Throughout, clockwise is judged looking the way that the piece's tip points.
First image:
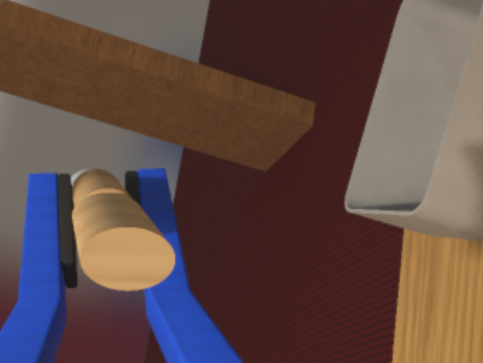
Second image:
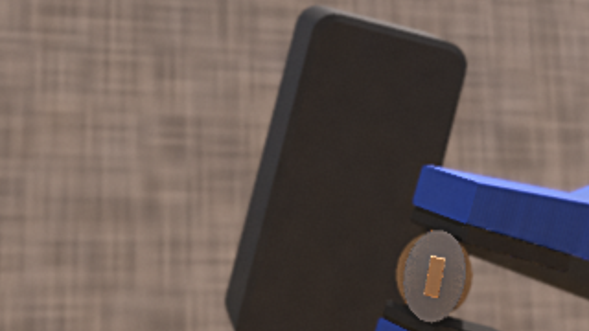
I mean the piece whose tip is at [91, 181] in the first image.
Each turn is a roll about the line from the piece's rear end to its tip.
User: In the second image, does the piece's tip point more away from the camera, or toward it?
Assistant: toward
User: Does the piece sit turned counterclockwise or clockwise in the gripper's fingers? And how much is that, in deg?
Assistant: clockwise, 5°
